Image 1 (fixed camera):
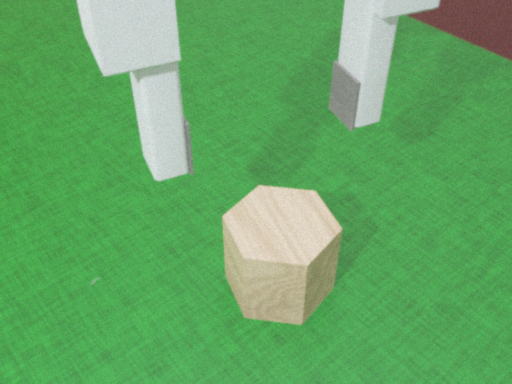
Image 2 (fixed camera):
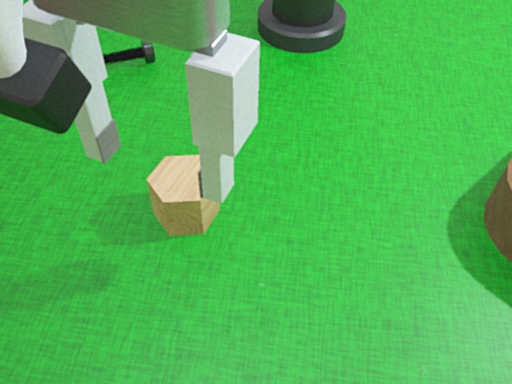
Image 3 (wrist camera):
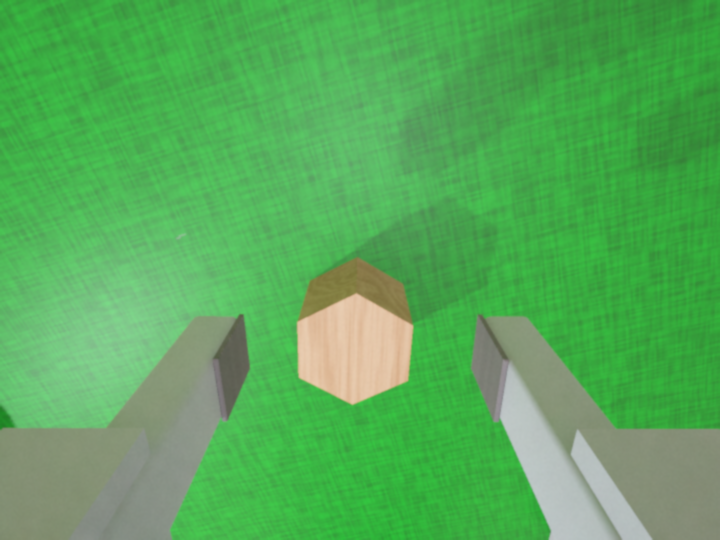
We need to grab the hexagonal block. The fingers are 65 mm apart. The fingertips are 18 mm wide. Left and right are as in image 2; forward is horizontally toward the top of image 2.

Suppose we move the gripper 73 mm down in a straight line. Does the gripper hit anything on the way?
Yes
